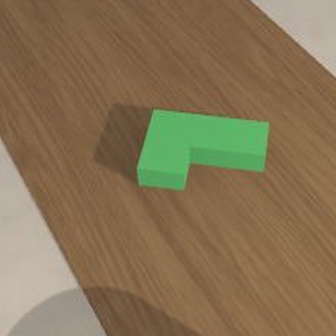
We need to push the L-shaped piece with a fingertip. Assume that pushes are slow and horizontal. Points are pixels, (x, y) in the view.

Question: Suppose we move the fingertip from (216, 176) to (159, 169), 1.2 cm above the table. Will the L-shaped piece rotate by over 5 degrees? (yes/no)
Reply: yes
